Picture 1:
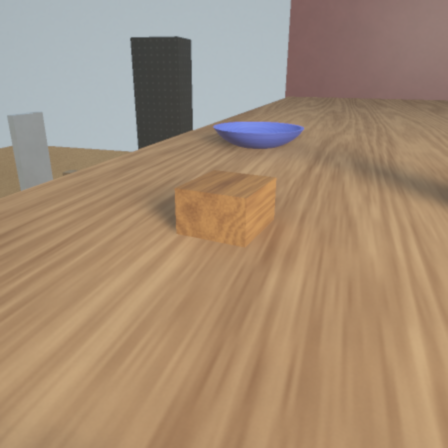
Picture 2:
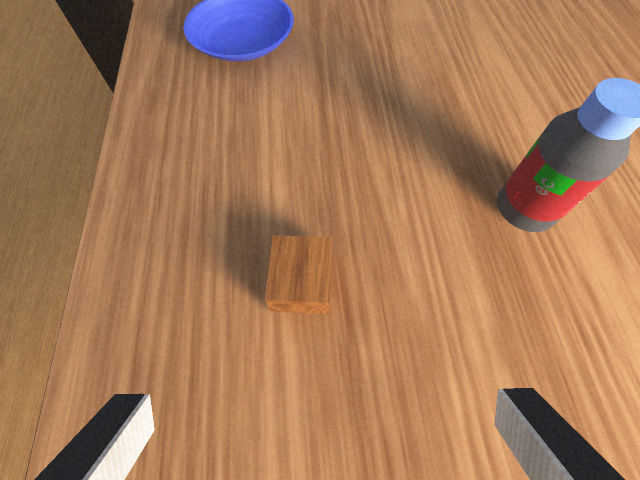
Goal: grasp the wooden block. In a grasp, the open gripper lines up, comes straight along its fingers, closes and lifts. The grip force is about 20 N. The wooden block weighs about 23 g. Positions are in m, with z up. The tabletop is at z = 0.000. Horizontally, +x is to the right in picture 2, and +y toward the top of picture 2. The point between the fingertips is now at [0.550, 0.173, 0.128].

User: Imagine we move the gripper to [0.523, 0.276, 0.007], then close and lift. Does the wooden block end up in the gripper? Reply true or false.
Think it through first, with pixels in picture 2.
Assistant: Open fingertips: [220, 251] and [348, 249]
Their height above the table: 0.007 m
Way in: clear.
The fingers overlap it by 0.027 m from their tips.
Width at the pads: 0.038 m
Once gripped, the pads press on it head-on.
Weight: about 23 g
Center of mass: [301, 274]
The pads can hold that.
Answer: true

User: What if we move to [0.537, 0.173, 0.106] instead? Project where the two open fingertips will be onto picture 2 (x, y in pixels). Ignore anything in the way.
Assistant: [141, 415] and [423, 411]

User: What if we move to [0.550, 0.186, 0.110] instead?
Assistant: [185, 368] and [461, 363]
